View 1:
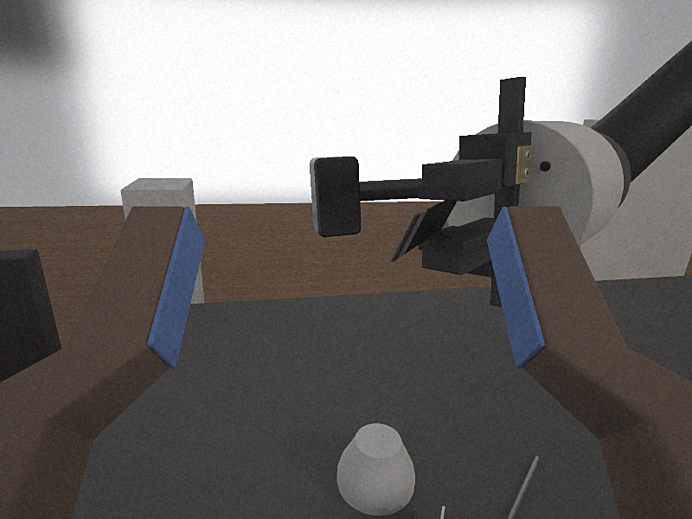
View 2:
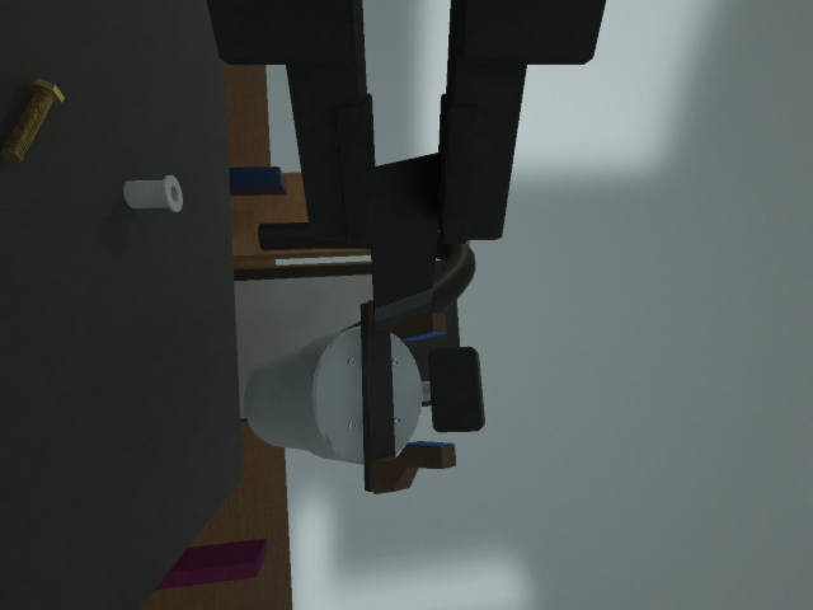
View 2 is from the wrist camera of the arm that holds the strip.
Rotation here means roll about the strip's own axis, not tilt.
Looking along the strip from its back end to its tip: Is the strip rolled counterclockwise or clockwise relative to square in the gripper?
Counterclockwise

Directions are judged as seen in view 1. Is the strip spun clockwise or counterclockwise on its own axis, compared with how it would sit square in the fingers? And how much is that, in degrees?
28.6° clockwise

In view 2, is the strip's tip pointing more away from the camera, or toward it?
Away
